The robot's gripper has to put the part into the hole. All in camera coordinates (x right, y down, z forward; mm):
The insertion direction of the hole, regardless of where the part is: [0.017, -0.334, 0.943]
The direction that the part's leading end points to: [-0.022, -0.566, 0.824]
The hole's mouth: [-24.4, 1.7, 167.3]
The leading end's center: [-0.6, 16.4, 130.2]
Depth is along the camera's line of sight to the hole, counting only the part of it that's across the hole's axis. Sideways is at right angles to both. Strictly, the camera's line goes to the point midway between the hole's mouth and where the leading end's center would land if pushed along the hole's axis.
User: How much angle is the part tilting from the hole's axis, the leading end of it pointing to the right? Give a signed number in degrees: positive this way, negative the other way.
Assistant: -6
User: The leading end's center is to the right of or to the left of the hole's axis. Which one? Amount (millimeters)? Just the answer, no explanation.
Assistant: 24.1 mm right
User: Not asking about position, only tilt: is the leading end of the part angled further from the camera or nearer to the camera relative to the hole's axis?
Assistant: Nearer
